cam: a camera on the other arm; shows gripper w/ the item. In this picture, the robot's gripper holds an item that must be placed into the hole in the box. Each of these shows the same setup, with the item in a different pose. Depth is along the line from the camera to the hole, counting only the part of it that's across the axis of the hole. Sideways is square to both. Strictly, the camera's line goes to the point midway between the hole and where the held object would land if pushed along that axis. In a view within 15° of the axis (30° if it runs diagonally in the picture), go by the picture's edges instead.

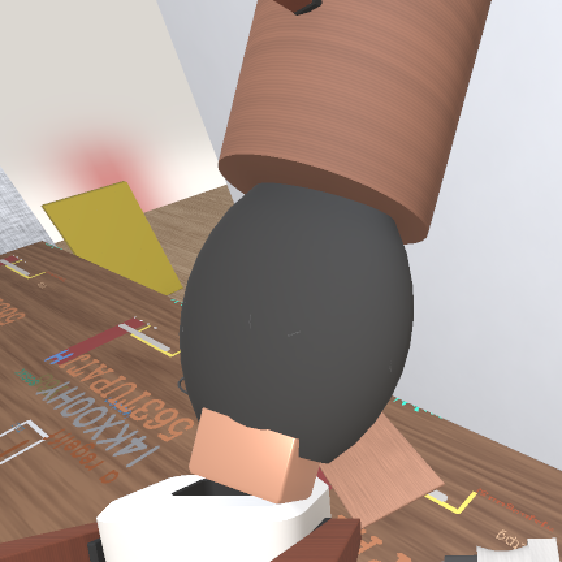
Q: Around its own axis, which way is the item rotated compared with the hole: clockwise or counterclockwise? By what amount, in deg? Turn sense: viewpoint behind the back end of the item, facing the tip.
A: 13 degrees clockwise
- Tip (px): (251, 486)
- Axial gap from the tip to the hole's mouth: 3 mm

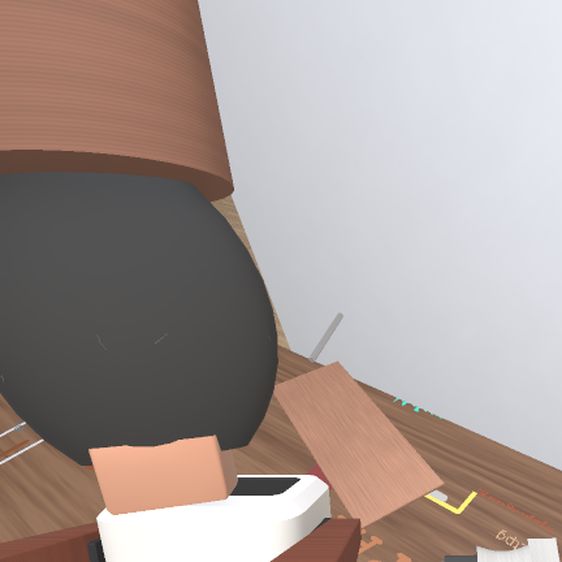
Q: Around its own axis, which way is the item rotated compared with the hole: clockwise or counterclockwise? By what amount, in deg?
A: 16 degrees counterclockwise
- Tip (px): (179, 498)
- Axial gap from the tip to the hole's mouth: 1 mm

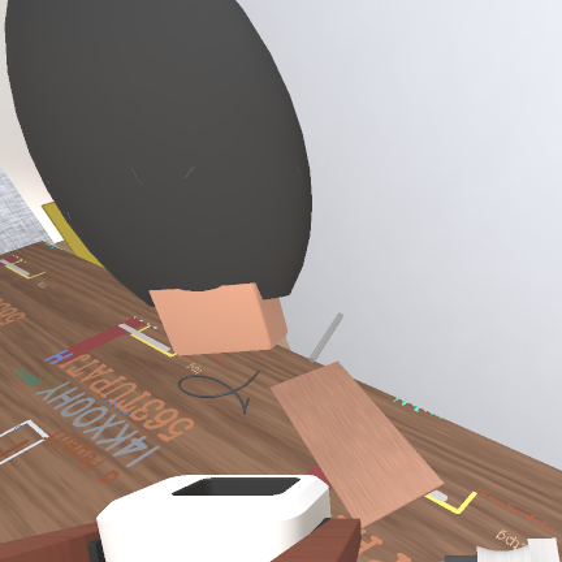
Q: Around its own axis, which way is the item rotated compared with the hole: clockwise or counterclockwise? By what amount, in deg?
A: 0 degrees
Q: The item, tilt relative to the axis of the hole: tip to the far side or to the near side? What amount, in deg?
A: 15 degrees to the far side
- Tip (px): (234, 344)
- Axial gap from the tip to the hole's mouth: 28 mm

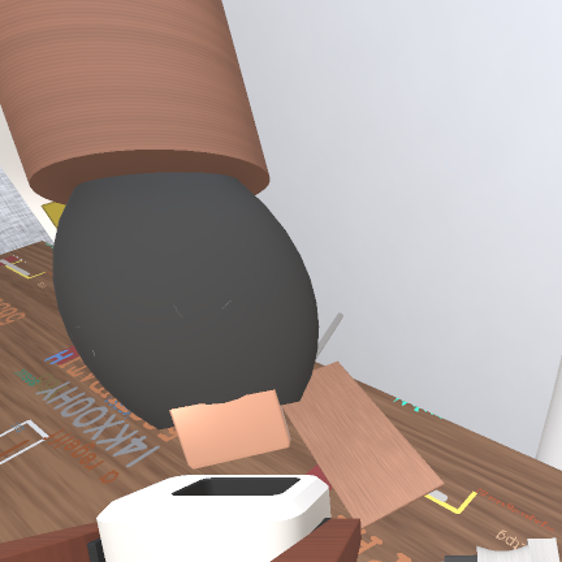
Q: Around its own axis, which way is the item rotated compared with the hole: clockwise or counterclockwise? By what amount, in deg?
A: 20 degrees counterclockwise
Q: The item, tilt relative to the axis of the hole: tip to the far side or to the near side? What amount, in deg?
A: 7 degrees to the near side
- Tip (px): (244, 455)
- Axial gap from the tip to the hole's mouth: 6 mm

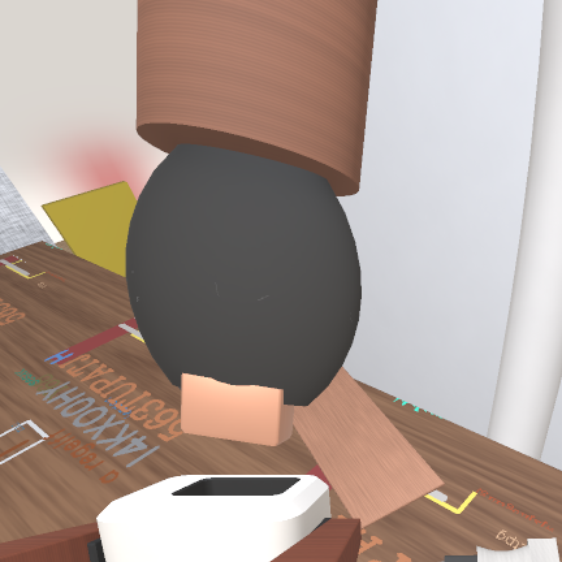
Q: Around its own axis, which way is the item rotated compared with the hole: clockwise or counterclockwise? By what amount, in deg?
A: 4 degrees counterclockwise
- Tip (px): (239, 435)
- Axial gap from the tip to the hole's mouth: 10 mm

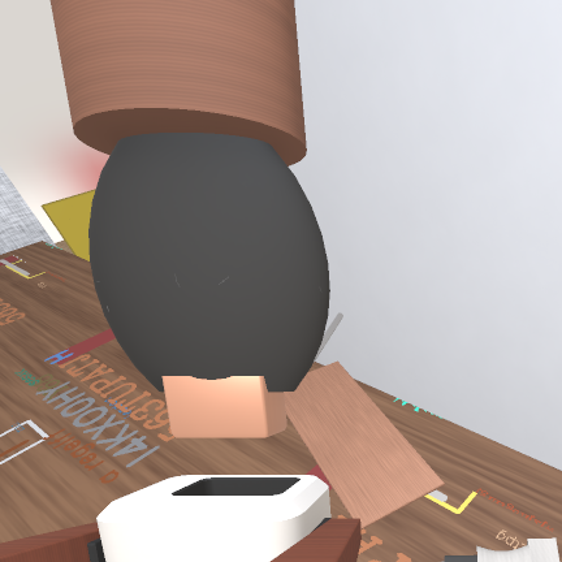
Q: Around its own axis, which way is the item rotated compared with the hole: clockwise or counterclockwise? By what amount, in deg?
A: 0 degrees
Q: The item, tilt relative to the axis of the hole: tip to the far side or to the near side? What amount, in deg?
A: 0 degrees
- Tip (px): (232, 433)
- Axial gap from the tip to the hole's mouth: 11 mm
